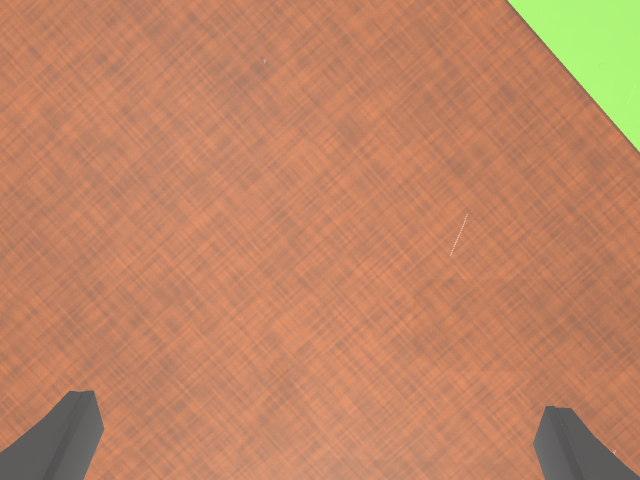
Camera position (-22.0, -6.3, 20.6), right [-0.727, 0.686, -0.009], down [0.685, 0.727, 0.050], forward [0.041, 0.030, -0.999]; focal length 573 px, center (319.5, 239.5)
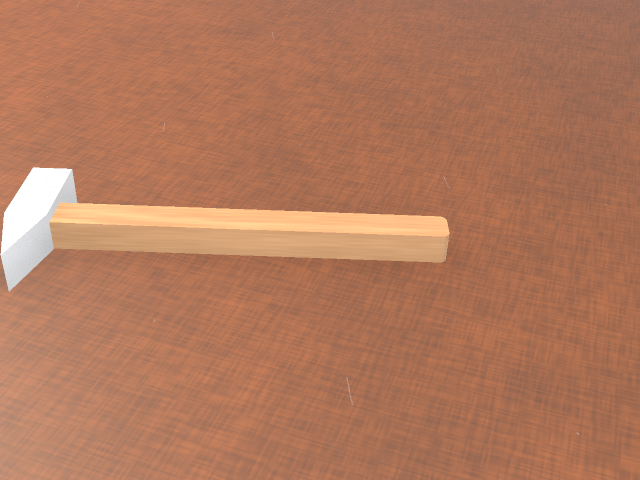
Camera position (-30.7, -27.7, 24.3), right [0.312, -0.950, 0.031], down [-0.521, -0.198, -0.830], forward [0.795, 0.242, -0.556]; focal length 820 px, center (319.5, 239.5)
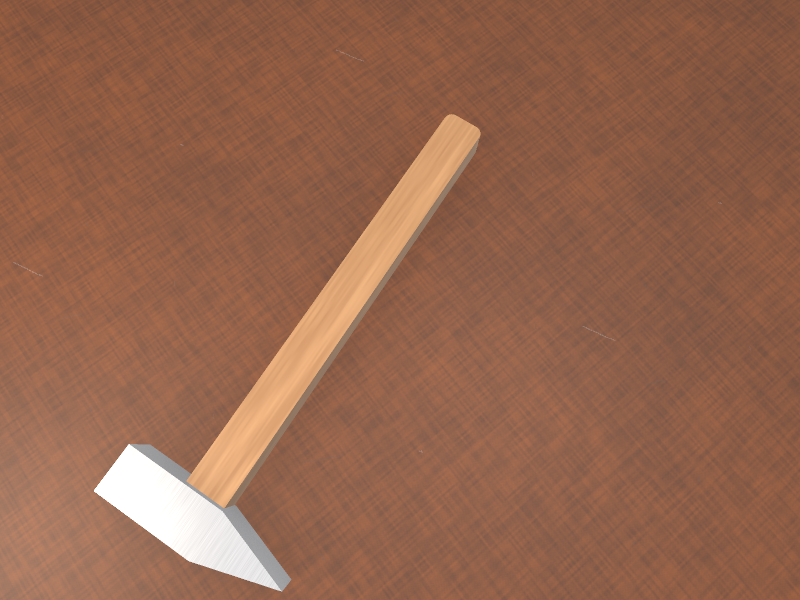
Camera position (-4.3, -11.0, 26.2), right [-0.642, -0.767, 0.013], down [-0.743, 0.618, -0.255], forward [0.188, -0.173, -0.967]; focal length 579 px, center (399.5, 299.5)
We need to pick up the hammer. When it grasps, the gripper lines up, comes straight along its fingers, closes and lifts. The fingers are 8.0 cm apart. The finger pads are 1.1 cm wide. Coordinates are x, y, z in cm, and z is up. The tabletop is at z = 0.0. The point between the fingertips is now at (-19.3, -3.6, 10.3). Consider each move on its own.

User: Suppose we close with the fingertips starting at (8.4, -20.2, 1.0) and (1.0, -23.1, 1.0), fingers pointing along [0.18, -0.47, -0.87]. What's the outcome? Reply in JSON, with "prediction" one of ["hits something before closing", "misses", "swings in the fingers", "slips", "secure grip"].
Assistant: {"prediction": "swings in the fingers"}

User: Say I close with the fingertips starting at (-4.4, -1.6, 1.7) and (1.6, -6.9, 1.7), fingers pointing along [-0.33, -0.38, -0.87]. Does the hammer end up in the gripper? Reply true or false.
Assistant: false

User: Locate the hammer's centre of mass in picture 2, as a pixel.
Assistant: (66, 219)

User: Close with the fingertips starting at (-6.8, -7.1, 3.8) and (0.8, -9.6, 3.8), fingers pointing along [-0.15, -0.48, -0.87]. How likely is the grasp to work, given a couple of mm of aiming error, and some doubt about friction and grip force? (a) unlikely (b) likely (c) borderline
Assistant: a

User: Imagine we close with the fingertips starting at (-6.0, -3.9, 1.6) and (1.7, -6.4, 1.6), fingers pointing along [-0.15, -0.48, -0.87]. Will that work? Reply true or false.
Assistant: false

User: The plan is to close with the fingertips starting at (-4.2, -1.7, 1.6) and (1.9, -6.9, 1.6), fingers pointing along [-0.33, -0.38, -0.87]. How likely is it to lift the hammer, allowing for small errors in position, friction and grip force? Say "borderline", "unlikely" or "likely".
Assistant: borderline

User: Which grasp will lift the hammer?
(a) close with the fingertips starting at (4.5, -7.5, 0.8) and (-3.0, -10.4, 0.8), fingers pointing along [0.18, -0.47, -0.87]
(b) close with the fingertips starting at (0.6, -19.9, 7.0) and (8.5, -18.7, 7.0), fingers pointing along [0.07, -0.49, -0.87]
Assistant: (a)

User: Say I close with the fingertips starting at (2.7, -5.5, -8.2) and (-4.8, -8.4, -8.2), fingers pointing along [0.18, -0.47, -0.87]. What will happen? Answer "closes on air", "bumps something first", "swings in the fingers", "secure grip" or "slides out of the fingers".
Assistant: bumps something first

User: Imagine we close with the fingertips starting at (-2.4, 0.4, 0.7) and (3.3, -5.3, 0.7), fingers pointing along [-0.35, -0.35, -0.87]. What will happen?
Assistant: It's held firmly, and lifts cleanly.
